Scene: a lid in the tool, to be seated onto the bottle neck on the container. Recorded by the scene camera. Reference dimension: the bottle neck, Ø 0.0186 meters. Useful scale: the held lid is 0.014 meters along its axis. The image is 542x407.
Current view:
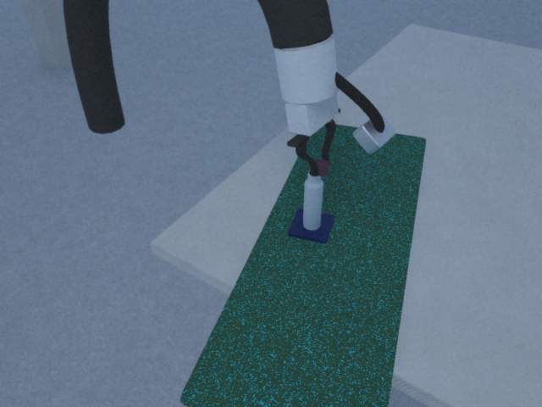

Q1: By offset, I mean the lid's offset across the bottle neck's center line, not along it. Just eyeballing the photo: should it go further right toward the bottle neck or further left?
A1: It should go further left.
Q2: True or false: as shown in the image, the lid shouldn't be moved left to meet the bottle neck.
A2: False
